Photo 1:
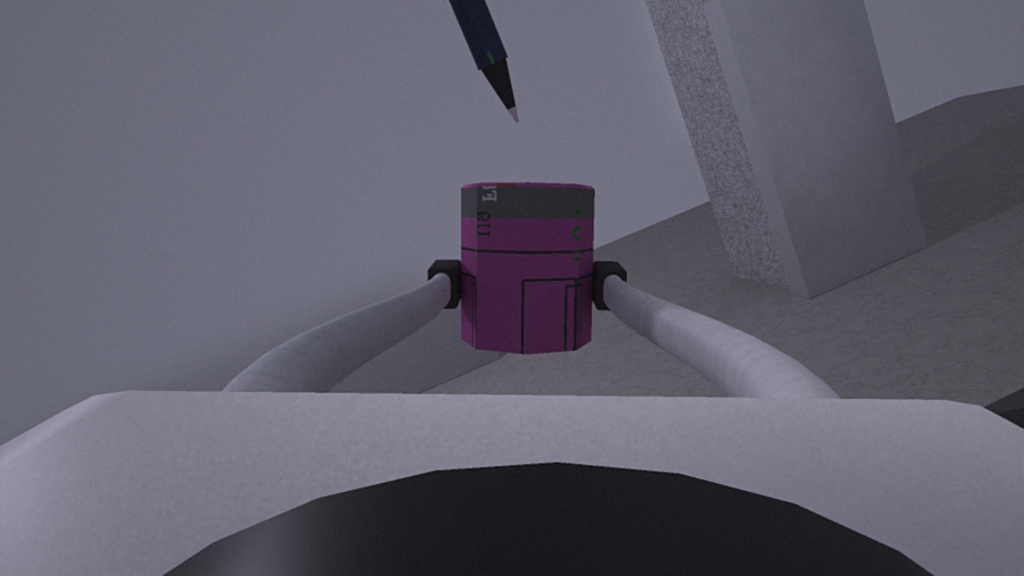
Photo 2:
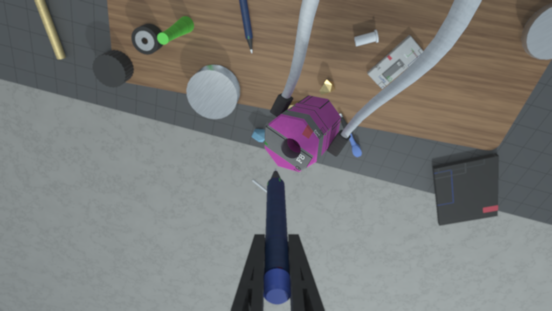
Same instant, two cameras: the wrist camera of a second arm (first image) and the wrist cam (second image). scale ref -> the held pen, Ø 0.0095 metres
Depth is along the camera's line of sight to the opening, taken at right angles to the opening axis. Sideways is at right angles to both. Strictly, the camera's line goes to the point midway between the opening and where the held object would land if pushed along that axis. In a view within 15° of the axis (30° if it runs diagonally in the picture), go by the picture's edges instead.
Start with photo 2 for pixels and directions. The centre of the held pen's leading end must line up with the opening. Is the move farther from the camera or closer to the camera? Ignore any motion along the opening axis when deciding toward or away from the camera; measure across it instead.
Closer

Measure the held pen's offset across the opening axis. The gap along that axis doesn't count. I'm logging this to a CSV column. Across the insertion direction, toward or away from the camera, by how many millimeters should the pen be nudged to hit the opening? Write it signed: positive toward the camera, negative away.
4.9

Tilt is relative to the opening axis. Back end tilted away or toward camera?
toward

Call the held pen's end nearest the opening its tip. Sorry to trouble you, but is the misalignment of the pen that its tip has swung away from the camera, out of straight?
Yes

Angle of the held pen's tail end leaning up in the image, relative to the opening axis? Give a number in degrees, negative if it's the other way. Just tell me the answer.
-19.9

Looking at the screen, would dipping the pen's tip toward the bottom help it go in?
Yes
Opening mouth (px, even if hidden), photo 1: (521,185)
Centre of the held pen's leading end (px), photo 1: (517,122)
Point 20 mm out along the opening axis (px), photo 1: (522,115)
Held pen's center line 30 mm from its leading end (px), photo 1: (476,22)
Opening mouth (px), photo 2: (290,148)
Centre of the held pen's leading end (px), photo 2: (275,169)
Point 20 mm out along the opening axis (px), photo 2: (276,161)
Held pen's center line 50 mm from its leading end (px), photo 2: (276,221)
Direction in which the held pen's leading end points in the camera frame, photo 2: [0.00, -0.45, 0.89]
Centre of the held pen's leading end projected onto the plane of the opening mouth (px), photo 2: (289,156)
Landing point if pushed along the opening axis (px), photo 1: (516,186)
